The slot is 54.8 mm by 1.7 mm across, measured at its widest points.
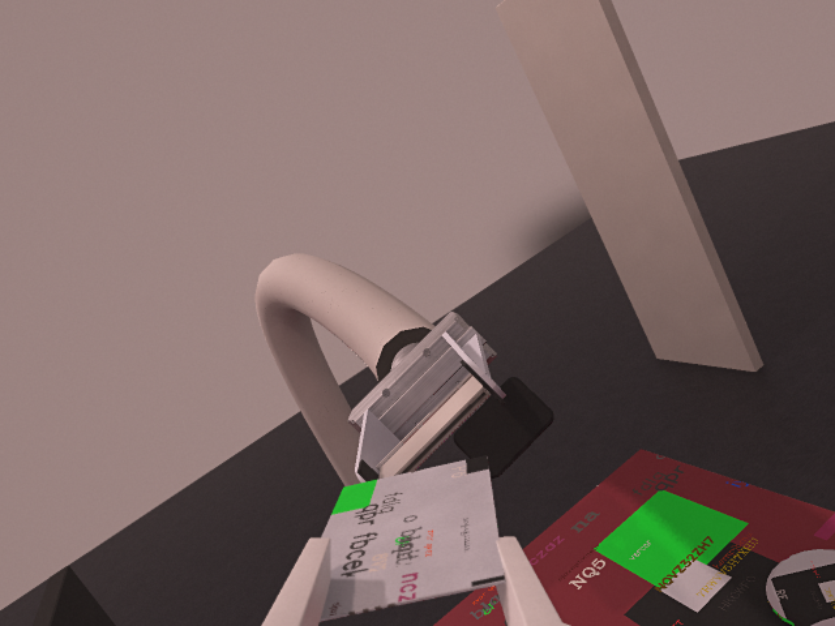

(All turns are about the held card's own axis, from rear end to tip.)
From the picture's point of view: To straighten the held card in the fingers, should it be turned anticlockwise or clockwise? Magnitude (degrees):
Clockwise, 14°
